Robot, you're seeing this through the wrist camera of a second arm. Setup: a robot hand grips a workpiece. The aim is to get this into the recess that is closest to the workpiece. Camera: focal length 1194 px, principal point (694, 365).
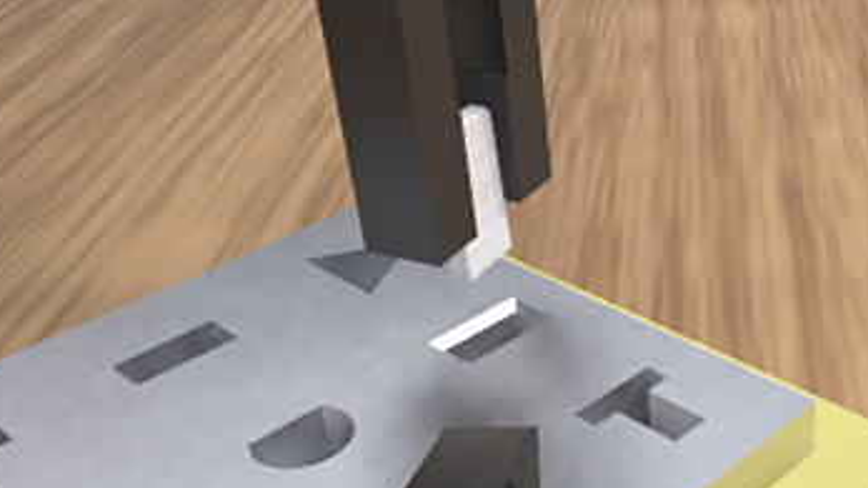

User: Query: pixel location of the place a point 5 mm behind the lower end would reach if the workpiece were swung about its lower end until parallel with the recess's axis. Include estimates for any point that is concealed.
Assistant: (480, 244)
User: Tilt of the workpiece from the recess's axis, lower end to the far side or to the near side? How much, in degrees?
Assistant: 1° to the near side
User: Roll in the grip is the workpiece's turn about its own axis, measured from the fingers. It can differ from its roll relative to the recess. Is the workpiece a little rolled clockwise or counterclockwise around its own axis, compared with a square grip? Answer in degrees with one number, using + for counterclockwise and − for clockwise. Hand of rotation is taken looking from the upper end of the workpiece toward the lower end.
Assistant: 0
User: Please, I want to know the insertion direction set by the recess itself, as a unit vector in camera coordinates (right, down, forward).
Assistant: [0.02, 0.83, 0.56]
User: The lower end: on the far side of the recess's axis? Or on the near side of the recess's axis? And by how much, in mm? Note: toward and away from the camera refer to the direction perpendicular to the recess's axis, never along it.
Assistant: 12.6 mm to the far side
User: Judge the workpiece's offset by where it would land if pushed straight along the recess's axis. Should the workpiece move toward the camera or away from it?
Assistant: toward
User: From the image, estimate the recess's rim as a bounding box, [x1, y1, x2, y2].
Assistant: [441, 303, 541, 357]
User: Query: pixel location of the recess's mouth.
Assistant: (492, 329)
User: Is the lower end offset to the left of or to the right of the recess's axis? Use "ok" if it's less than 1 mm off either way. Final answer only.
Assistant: ok
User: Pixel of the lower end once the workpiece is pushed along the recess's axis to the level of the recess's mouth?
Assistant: (487, 298)
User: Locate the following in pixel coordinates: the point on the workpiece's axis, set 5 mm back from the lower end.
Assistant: (479, 244)
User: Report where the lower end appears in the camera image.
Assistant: (483, 266)
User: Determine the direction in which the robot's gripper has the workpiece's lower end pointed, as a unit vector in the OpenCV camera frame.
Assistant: [0.06, 0.83, 0.56]
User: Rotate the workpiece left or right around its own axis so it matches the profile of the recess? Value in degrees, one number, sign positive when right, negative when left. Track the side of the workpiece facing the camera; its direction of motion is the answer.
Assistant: -16
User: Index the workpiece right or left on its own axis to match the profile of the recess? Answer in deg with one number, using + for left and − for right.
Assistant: 16
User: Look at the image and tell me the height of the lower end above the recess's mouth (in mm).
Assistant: 7.8
